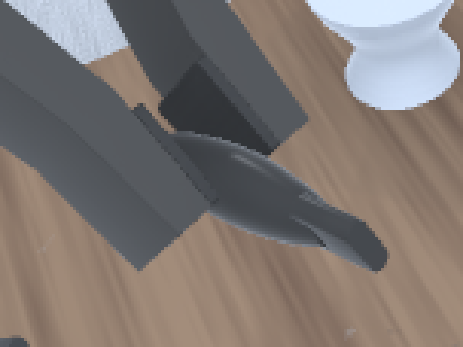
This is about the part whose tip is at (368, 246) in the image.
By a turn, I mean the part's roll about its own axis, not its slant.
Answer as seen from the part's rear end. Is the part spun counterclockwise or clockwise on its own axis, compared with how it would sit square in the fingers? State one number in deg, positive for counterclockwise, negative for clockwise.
-19
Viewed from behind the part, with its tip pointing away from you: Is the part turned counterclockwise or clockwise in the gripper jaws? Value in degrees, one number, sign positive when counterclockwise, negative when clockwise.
-19
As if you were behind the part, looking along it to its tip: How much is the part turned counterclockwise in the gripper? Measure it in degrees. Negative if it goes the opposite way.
-19
